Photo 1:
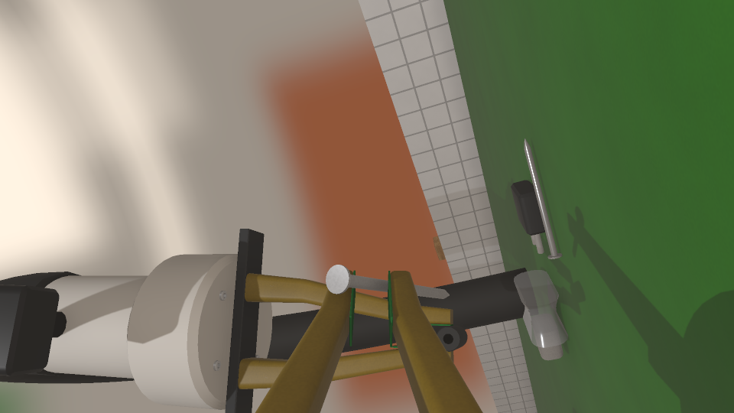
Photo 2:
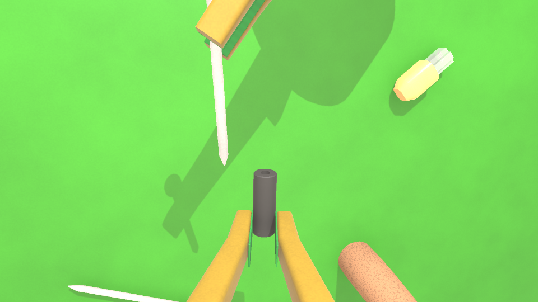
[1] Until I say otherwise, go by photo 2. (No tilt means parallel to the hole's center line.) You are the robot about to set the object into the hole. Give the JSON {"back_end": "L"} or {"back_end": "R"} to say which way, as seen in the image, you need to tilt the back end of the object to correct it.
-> {"back_end": "R"}
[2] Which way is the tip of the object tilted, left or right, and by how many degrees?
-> Right, 2 degrees
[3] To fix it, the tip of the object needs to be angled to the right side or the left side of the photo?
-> It needs to be angled to the left side.
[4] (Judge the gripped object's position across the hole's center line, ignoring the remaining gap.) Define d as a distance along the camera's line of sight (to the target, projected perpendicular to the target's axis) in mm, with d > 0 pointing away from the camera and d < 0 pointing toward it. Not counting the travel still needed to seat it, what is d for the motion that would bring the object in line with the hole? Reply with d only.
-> -1.9
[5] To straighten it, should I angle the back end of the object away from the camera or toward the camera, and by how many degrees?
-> Away from the camera, 18 degrees
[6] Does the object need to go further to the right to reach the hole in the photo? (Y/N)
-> Y
